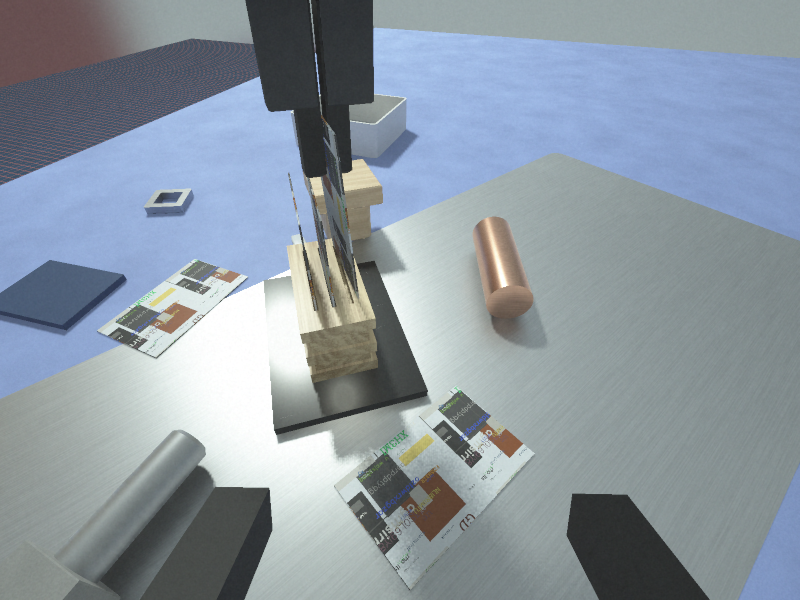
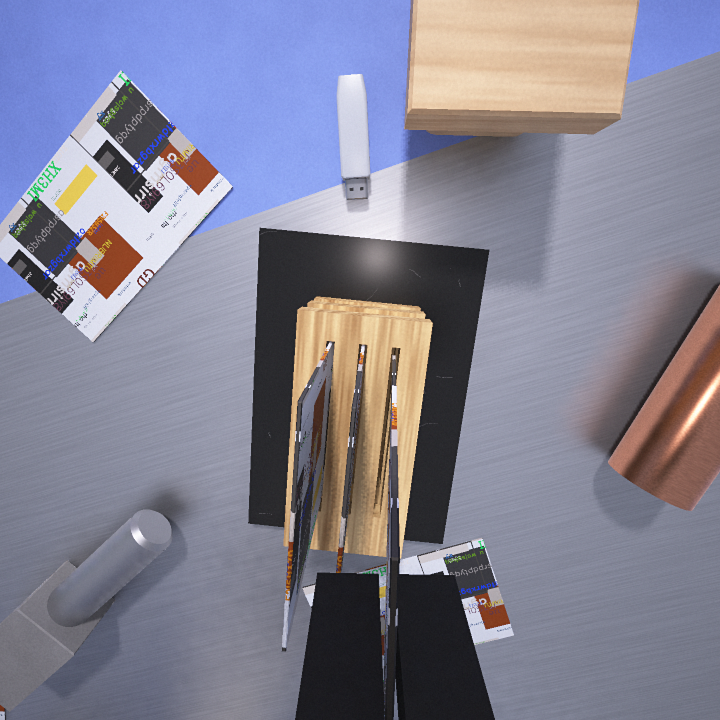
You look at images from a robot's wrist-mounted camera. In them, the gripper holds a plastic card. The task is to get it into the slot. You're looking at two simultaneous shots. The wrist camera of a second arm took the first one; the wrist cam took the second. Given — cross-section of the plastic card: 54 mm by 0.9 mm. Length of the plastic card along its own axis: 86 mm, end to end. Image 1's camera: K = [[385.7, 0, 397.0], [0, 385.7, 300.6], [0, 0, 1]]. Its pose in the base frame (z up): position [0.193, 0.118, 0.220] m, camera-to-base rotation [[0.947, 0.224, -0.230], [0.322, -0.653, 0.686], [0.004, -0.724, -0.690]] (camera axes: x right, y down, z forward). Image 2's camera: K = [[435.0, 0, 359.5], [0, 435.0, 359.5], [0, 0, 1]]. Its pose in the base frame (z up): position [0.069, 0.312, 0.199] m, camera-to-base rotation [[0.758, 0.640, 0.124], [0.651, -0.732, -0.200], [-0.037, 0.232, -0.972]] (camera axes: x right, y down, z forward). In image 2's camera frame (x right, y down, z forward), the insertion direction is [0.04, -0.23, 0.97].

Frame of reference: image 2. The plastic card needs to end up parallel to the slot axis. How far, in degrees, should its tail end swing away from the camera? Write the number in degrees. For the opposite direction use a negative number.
0.3
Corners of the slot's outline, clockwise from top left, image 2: [391, 347], [400, 348], [380, 517], [372, 517]
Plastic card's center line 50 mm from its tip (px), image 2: [389, 554]
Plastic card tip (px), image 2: [391, 443]
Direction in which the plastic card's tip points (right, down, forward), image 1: [0.03, 0.72, 0.70]
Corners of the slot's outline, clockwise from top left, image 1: [332, 245], [336, 245], [354, 303], [349, 304]
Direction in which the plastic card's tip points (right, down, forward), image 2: [0.07, -0.23, 0.97]
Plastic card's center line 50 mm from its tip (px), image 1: [332, 190]
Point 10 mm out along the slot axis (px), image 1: [340, 258]
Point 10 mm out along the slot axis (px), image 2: [386, 451]

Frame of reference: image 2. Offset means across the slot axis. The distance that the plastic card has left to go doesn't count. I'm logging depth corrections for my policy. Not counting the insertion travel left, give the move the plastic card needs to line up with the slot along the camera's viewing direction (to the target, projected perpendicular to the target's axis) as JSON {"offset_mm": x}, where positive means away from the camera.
{"offset_mm": -1.1}
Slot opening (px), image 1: [342, 272]

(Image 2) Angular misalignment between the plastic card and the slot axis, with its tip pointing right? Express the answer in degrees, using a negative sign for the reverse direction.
2.1

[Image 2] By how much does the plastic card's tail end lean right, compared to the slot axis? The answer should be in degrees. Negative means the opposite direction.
-2.1
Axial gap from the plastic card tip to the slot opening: 2.5 mm
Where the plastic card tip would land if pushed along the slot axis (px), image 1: [345, 272]
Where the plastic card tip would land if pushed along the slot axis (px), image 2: [390, 439]

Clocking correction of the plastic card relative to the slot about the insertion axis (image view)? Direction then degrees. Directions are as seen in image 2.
CW 4.7 deg

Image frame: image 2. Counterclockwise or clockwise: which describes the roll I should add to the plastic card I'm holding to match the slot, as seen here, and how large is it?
Clockwise, 4.7°.
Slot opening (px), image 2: [385, 436]
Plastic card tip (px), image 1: [345, 269]

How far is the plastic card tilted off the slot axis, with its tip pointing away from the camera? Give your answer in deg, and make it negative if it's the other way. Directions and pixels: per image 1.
0.3

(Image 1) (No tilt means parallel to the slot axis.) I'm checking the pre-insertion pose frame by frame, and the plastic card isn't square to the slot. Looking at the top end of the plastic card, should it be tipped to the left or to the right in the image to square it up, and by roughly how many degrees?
To the right, about 2.1°
